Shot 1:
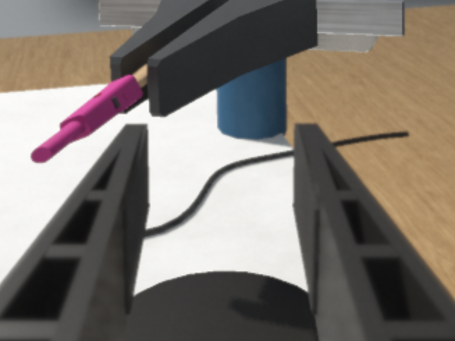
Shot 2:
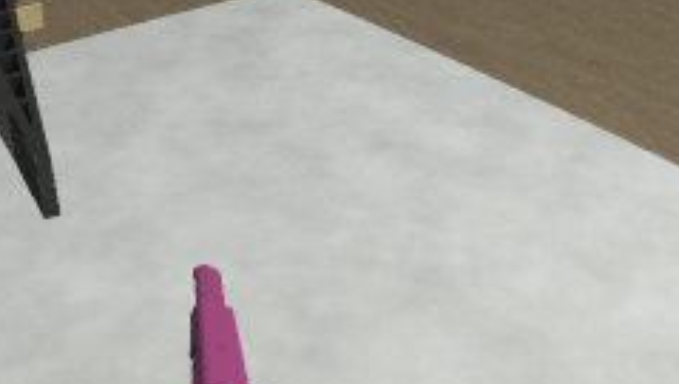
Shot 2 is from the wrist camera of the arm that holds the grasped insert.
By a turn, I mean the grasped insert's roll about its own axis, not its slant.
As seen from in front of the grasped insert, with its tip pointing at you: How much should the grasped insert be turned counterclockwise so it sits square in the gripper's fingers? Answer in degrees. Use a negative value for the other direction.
-24
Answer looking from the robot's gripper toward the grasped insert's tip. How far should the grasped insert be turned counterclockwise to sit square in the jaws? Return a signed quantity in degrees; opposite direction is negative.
24
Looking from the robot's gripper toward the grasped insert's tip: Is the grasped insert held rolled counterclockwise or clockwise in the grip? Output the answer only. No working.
Clockwise
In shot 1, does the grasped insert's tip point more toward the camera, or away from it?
Toward
